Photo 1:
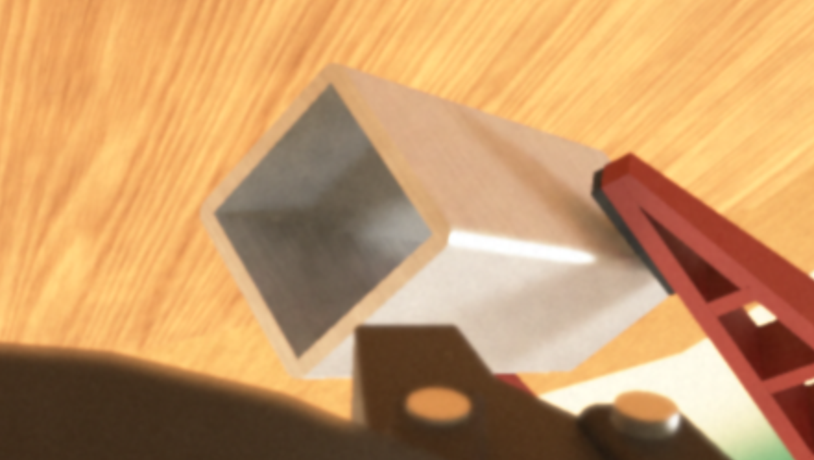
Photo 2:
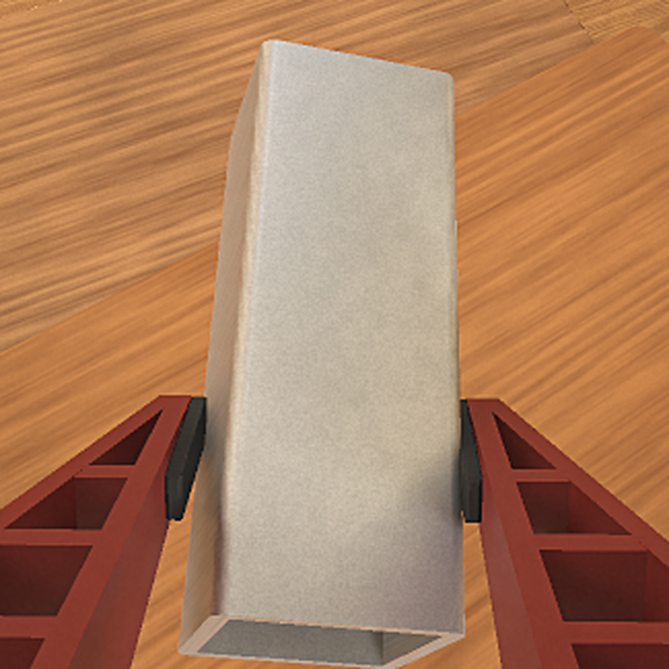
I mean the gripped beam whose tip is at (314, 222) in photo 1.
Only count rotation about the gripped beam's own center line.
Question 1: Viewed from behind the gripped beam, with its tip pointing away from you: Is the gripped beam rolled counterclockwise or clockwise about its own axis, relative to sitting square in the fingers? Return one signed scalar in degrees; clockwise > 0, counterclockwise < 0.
15
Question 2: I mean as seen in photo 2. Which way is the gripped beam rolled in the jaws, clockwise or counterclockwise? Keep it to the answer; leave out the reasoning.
Clockwise
